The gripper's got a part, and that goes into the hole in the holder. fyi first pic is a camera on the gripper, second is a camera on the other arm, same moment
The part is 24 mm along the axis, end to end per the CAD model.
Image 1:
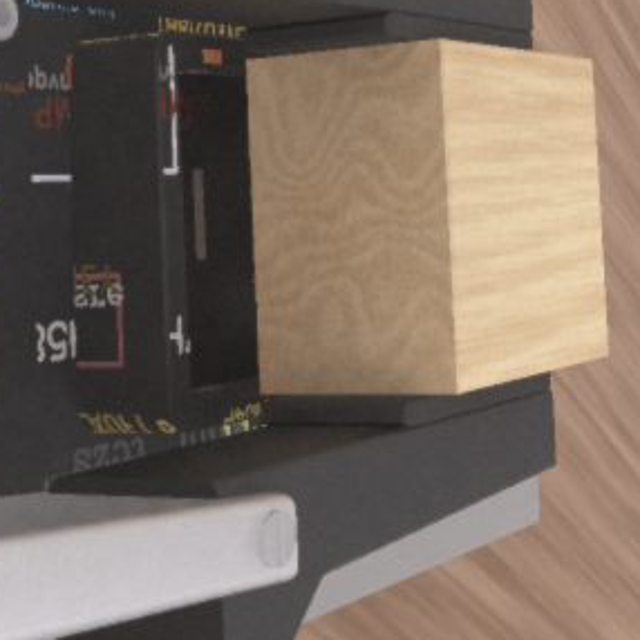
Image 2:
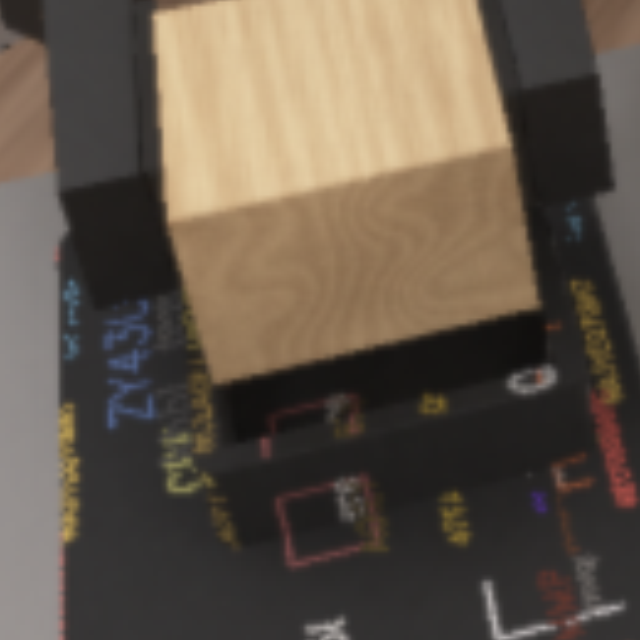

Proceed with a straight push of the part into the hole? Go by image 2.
Yes. It's lined up and straight, so slide it straight in.
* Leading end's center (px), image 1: [345, 220]
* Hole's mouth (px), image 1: [286, 224]
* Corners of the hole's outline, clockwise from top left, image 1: [177, 60], [364, 76], [378, 364], [191, 402]
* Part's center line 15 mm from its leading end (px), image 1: [458, 214]
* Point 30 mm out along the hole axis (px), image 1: [512, 211]
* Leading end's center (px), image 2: [361, 237]
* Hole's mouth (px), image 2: [373, 290]
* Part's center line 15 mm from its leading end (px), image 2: [339, 139]
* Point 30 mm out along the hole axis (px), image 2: [329, 95]
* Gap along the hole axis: 0.0084 m
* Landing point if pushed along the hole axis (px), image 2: [373, 289]
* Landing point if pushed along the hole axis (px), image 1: [285, 224]
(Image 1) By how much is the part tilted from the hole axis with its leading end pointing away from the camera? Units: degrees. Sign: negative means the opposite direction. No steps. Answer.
0
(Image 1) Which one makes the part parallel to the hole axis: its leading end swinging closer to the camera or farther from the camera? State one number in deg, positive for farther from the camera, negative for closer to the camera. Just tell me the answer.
0
